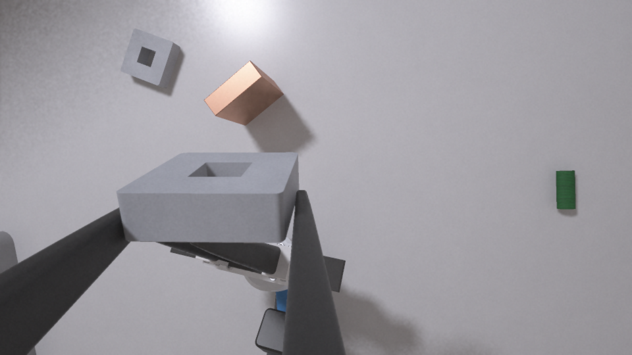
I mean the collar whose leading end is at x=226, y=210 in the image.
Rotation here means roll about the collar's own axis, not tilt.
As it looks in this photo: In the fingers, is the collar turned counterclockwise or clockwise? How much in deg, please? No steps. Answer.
4 deg clockwise
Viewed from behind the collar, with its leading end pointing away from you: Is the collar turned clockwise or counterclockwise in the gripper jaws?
Clockwise
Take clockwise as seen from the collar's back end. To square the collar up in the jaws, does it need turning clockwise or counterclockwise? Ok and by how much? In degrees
4 deg counterclockwise
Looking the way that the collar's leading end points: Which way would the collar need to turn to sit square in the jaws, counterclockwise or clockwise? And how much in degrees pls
4 deg counterclockwise
